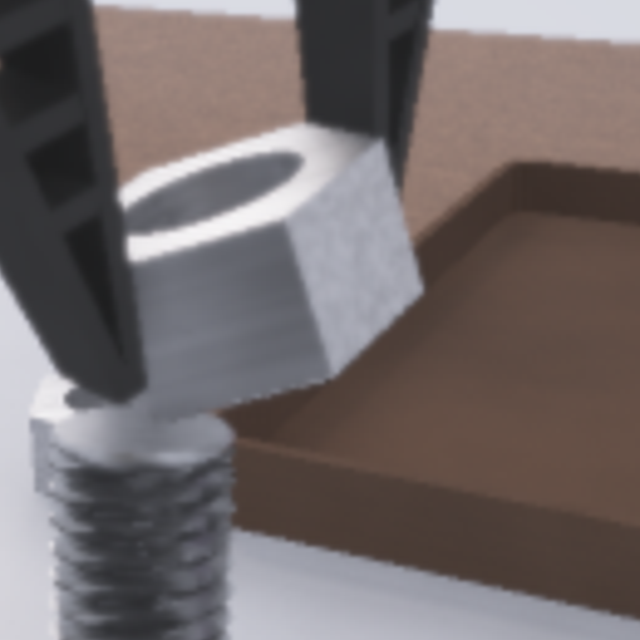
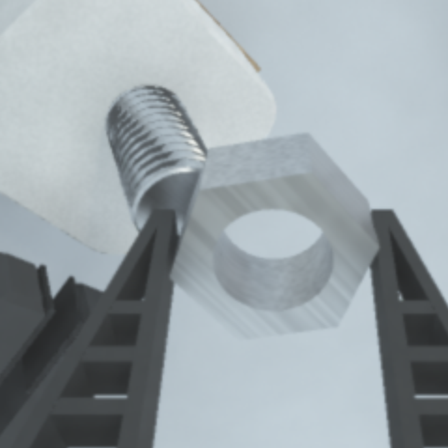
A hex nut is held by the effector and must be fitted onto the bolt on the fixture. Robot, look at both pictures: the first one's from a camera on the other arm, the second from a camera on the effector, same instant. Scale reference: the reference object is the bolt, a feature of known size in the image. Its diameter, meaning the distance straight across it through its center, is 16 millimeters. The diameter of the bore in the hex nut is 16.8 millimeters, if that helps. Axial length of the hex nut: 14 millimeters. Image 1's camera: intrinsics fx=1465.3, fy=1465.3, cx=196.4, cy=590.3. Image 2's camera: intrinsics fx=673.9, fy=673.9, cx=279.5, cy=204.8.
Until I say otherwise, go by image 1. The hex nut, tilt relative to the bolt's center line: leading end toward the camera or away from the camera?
away

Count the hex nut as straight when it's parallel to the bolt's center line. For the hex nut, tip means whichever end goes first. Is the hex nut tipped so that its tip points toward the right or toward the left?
Its tip points toward the right.

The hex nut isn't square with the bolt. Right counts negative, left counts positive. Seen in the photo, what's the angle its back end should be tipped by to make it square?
-20°

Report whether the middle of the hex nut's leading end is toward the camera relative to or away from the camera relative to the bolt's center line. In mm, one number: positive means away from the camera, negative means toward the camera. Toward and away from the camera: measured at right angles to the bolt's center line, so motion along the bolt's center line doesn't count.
+9.1

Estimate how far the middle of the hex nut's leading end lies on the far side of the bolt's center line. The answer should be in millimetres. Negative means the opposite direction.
+9.1

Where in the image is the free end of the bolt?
[142, 428]

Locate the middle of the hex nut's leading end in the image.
[257, 340]

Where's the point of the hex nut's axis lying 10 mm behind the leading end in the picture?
[221, 232]

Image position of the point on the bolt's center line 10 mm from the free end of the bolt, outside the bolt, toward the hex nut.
[142, 307]

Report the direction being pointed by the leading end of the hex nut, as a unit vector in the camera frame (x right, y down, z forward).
[0.32, 0.82, 0.48]

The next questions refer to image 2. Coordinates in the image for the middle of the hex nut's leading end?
[273, 213]

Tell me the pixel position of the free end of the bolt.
[182, 210]

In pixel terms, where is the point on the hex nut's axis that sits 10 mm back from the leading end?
[273, 248]

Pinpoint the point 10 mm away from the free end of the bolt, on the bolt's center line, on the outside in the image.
[197, 249]

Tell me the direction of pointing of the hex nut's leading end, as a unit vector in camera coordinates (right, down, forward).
[0.00, -0.48, 0.88]

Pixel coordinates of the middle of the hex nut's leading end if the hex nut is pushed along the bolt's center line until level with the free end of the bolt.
[262, 194]

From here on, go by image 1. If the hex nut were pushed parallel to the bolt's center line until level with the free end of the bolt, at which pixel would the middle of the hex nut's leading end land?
[255, 401]
